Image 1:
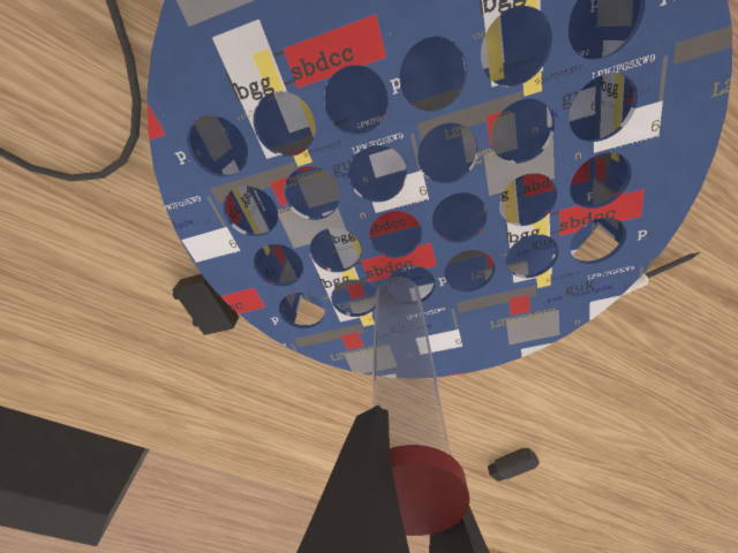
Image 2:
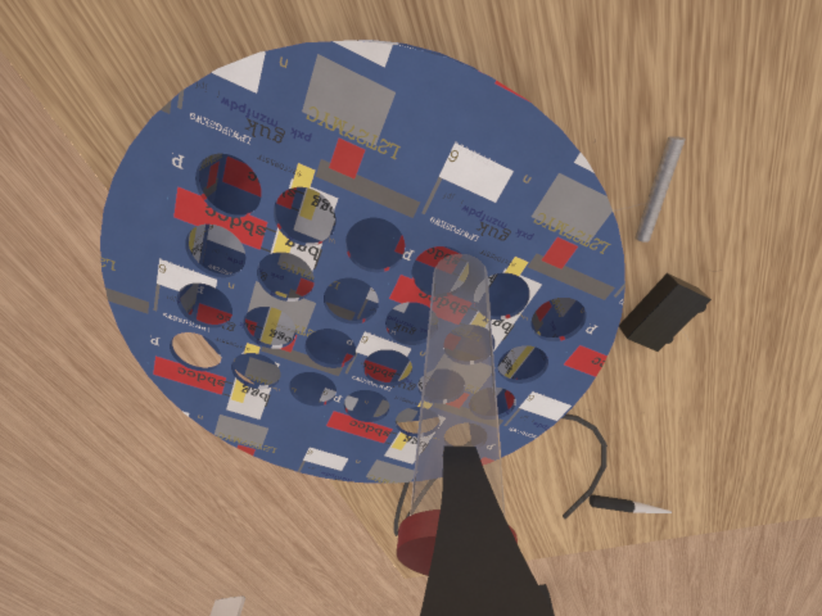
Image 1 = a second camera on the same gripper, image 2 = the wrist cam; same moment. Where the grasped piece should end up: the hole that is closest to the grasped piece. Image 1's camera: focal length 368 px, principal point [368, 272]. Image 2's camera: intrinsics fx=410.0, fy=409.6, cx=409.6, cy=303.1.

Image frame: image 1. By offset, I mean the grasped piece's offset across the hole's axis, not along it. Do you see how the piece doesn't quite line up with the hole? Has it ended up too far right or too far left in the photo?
It's ended up too far left.
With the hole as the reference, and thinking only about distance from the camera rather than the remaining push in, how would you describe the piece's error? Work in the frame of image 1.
Further from the camera than the target
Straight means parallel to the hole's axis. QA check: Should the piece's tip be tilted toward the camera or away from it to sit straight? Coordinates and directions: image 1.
The tip should be tilted 8.6° toward the camera.
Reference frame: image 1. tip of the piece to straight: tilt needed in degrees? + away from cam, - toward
-8.6°
